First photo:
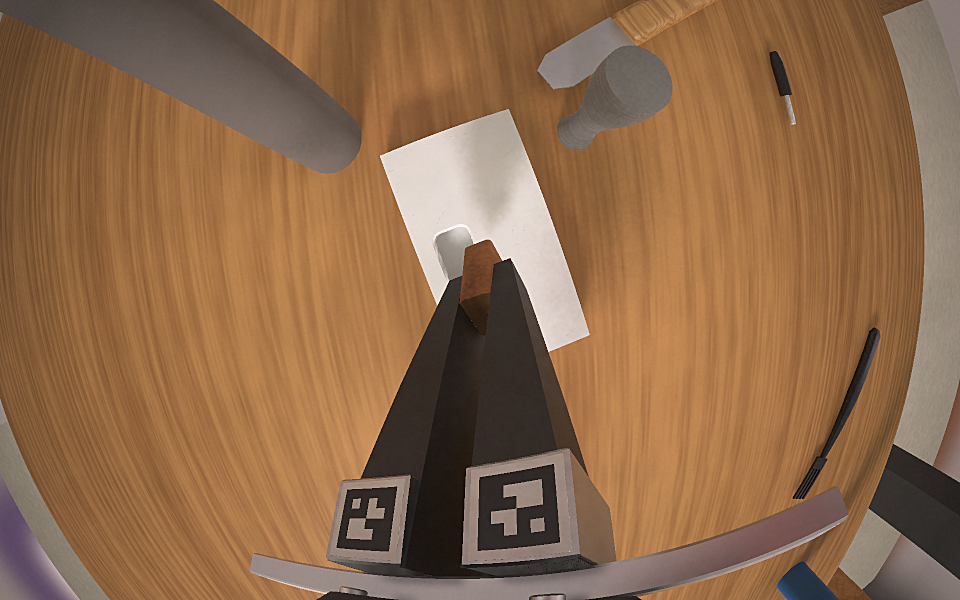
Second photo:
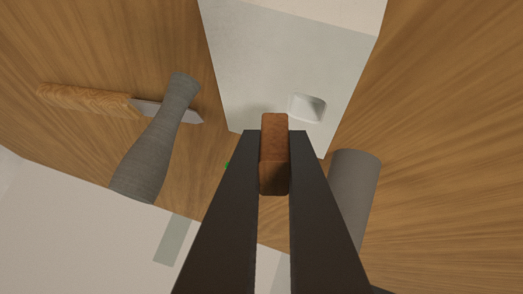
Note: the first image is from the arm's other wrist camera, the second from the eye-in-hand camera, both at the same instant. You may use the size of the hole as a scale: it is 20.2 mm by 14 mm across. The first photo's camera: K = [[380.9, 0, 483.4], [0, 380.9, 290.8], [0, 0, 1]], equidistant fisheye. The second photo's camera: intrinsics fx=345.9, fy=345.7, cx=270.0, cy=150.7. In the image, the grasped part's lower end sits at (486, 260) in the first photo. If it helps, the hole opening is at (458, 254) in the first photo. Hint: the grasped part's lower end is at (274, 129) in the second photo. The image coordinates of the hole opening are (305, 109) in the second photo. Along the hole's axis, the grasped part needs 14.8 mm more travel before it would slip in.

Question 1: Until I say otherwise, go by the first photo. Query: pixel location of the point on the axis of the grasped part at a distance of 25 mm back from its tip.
(485, 311)

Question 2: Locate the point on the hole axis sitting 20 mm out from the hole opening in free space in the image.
(458, 258)

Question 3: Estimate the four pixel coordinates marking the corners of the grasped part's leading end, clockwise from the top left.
(463, 248), (489, 237), (509, 272), (483, 281)

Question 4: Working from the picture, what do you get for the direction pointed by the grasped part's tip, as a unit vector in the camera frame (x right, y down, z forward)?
[0.02, -0.65, 0.76]

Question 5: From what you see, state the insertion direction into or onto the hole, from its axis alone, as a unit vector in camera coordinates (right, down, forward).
[-0.06, -0.15, 0.99]

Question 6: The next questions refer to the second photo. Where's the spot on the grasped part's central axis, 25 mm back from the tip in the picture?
(274, 176)

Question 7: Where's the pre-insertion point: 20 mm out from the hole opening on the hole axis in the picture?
(291, 152)

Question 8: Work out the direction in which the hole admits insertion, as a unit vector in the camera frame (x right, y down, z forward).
[0.31, -0.88, 0.35]

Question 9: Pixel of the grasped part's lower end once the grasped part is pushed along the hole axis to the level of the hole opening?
(286, 97)

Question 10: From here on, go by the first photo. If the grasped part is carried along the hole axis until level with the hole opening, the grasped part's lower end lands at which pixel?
(484, 257)

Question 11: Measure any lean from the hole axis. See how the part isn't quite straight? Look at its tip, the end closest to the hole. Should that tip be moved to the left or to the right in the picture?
Left

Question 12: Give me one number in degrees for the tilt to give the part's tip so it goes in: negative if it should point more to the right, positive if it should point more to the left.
+4°

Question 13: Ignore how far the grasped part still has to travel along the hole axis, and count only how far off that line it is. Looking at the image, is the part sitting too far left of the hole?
No

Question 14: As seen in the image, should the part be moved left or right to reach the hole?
Left

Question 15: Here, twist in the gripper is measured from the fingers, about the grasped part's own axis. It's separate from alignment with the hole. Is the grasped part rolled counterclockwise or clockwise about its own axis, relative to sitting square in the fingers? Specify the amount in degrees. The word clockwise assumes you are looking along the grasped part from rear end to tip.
0 deg

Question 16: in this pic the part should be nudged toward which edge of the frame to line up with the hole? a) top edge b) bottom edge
a

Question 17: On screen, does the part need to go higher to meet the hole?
Yes

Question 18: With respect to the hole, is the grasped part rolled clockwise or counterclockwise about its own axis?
counterclockwise

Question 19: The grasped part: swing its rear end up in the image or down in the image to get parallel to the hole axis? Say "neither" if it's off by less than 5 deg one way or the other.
up

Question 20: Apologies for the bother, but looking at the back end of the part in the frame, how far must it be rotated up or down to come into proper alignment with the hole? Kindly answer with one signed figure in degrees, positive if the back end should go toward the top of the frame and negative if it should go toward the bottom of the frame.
+32°

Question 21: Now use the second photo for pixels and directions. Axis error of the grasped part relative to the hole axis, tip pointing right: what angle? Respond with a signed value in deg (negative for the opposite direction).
-12

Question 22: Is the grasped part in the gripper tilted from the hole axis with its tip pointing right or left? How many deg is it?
left, 12 deg
